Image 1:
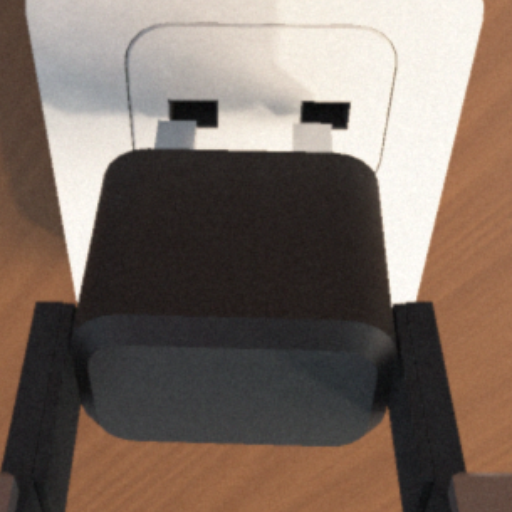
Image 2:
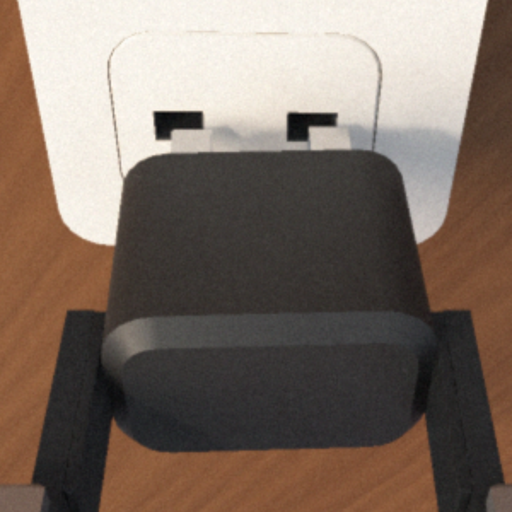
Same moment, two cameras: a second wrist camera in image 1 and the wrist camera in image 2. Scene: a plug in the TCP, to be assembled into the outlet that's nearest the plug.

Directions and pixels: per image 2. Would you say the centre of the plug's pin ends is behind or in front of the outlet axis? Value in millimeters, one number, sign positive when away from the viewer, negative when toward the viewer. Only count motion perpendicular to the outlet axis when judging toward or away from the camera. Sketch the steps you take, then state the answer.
Image 2: tip at [260, 136], outlet at [245, 126]
Image 1: tip at [244, 130], outlet at [259, 115]
Let g be the gap along the axis, d the offset away from image 2's camera, and s the offset to the right in image 2
s ≈ 2.5 mm
In image 2 it looks 1.5 mm out along the axis: 0.58 g + 0.81 d - 0.01 s = 1.5
In image 1 it looks 2.4 mm out along the axis: 0.61 g - 0.79 d - 0.06 s = 2.4
Solving: g = 3.4 mm, d = -0.6 mm
=> -0.6
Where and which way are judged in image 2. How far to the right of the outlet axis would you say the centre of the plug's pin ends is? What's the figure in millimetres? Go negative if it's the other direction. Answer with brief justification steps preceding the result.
Tip at [260, 136], outlet at [245, 126]
Gap along the axis ≈ 3.4 mm
Pushed straight in, it lands at [260, 124]
Its miss has a component of 14.8 px to the right
Scale that way ≈ 6.04 px/mm
Offset = 14.8 / 6.04 = 2.5 mm
=> 2.5
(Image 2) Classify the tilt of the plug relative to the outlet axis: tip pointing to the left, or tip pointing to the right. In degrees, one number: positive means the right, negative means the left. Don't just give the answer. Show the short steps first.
Tip at [260, 136]
50 mm back along its center line: [269, 377]
If it were straight, that would be at [256, 376]
The difference has a component of 13.4 px to the right
At about 8.04 px/mm, that's 13.4 / 8.04 = 1.7 mm
Its tail end leans asin(1.7 / 50) = 2° that way, so its tip points to the left
=> -2
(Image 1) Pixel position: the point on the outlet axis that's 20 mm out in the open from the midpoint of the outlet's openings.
[261, 196]
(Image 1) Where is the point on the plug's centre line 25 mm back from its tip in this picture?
[239, 236]
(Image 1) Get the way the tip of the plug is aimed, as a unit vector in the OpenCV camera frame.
[0.03, -0.73, 0.68]
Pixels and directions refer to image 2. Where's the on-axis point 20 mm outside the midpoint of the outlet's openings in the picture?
[242, 204]
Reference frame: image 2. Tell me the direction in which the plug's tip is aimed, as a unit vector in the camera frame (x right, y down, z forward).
[-0.03, -0.70, 0.71]
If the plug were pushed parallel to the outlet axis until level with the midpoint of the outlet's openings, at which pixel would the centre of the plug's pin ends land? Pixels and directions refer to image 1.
[244, 117]
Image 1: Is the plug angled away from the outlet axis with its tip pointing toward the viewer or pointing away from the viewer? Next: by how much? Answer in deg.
0°
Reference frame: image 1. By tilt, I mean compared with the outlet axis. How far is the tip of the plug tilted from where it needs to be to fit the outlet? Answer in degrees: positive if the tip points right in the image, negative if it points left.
+2°
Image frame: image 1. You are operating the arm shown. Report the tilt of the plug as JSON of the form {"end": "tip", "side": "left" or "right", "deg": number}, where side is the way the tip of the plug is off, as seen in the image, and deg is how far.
{"end": "tip", "side": "right", "deg": 2}
